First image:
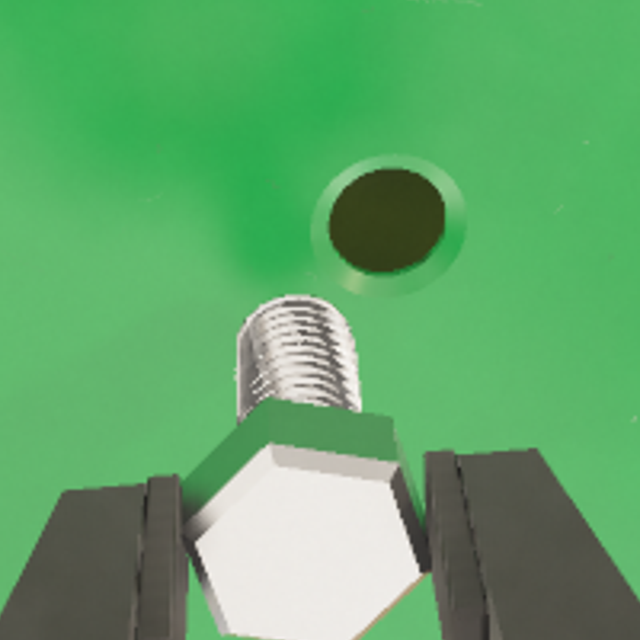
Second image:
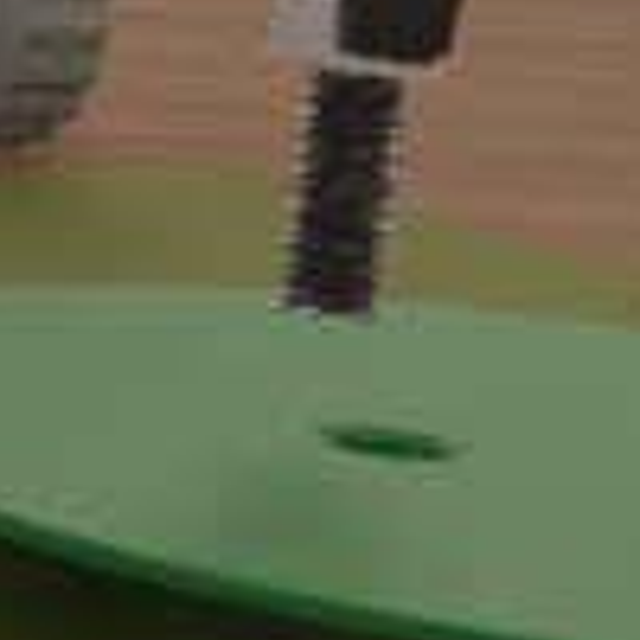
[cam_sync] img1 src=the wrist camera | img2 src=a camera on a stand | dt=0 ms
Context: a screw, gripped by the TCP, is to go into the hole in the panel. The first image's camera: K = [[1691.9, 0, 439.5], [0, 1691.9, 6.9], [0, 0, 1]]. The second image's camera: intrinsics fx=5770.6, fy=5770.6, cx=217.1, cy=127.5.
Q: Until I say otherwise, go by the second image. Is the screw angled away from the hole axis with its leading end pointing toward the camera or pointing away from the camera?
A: Toward

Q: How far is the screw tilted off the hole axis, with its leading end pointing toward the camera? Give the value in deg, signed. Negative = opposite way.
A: 3.8

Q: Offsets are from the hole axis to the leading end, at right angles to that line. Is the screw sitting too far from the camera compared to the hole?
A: Yes

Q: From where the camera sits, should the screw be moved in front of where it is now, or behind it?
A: in front

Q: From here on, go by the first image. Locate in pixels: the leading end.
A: [295, 343]

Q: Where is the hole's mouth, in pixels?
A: [389, 227]

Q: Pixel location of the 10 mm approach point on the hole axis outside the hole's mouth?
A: [407, 280]

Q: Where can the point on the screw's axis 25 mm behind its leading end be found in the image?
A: [307, 524]

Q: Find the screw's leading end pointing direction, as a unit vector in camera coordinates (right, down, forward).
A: [-0.11, -0.32, 0.94]

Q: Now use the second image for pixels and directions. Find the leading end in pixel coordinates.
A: [327, 313]

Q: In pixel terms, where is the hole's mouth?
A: [388, 443]

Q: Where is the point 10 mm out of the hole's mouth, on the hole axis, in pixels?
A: [404, 330]

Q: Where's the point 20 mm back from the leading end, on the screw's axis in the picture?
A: [356, 88]

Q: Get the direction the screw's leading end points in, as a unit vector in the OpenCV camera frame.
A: [-0.13, 0.99, 0.06]

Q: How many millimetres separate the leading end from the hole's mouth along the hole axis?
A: 9.1 mm

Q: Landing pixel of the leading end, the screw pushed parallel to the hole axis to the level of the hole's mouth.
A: [312, 415]

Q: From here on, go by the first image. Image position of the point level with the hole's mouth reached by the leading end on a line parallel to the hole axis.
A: [285, 291]

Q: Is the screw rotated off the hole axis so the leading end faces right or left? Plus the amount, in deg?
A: Right, 3.8°

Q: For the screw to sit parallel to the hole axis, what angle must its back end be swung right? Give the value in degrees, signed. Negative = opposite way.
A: 3.8

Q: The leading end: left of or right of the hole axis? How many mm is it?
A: Left, 10.4 mm

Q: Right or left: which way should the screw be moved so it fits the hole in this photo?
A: right
